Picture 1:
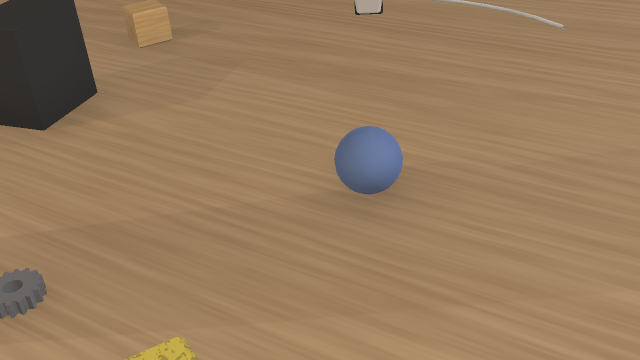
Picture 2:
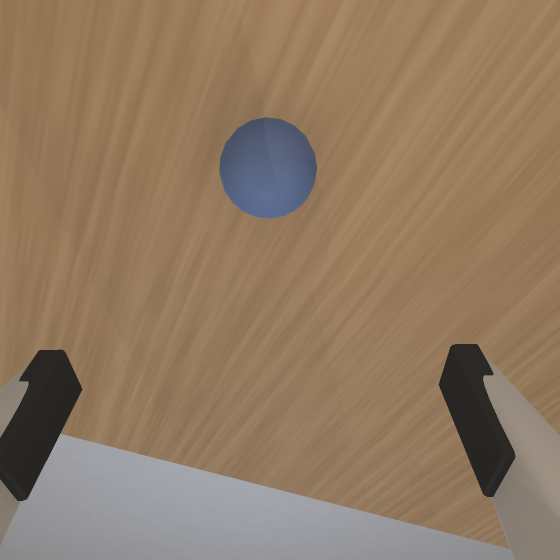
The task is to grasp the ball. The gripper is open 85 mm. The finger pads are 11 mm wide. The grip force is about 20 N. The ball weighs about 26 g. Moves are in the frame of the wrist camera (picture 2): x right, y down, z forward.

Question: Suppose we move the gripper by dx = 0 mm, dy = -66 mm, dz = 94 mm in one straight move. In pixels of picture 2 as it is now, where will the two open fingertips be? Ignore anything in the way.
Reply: [178, 182] and [361, 178]

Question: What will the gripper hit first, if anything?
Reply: Nothing
